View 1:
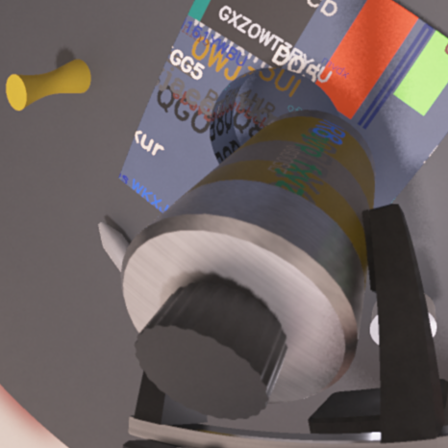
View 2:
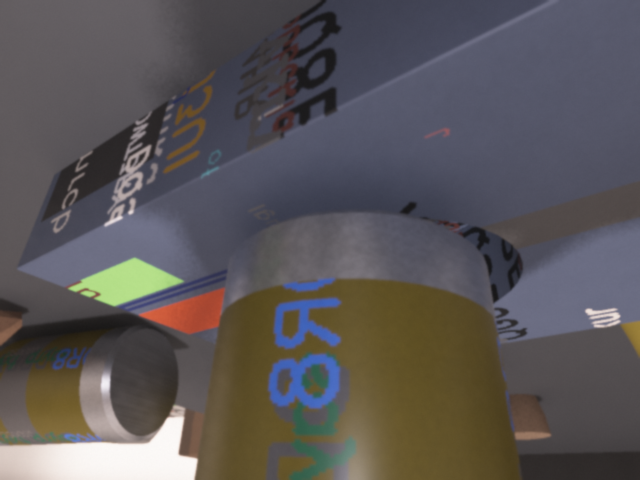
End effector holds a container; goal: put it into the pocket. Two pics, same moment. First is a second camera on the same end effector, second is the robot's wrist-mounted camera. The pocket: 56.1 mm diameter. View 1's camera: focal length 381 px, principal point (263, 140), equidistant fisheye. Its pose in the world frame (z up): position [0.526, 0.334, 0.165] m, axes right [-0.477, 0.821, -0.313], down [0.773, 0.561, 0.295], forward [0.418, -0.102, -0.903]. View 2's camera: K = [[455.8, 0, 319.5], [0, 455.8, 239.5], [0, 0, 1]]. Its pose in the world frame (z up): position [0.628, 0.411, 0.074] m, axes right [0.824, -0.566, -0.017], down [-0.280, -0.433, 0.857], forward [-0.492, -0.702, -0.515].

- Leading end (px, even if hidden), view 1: (310, 172)
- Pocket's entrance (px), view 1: (273, 138)
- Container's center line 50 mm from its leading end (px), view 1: (276, 239)
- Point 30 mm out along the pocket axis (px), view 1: (246, 165)
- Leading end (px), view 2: (354, 273)
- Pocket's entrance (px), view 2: (395, 284)
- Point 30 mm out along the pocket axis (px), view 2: (405, 420)
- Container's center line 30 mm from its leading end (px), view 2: (354, 437)
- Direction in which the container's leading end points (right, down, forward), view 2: [0.04, -0.86, 0.51]
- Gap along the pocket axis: 0.55 cm
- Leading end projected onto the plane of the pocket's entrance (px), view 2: (354, 249)
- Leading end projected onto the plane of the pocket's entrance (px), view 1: (313, 167)

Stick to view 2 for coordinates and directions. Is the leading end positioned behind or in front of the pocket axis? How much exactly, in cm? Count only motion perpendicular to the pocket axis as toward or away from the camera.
In front, 1.75 cm

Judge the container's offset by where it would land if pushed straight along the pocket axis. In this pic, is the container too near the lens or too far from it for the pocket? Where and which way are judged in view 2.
Too near

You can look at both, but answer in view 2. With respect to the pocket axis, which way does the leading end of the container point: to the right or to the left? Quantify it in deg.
Right, 1 deg

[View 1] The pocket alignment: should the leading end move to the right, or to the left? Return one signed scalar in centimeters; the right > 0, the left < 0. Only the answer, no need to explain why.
-1.66
